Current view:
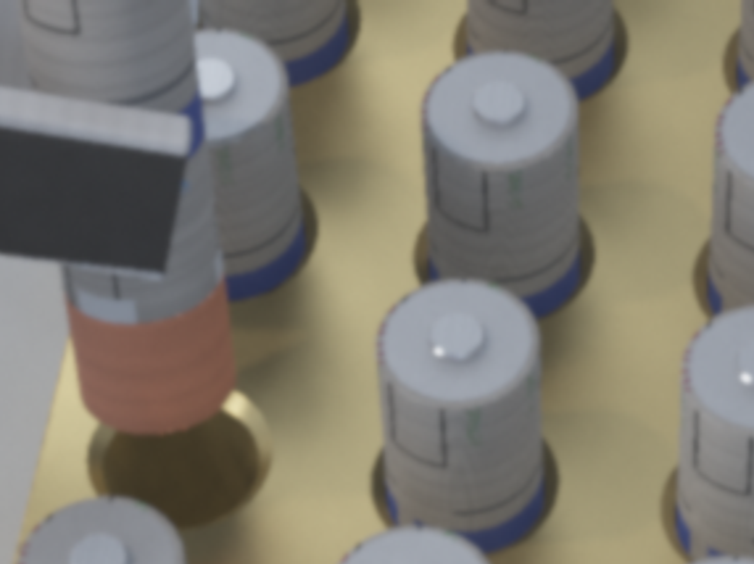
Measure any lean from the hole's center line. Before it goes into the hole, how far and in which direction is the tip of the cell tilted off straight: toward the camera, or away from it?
15° toward the camera
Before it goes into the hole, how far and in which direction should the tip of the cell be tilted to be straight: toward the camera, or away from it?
15° away from the camera
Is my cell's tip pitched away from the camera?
No.
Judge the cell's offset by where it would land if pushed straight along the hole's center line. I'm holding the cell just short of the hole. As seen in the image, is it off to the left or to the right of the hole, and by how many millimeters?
To the left, 1.2 mm
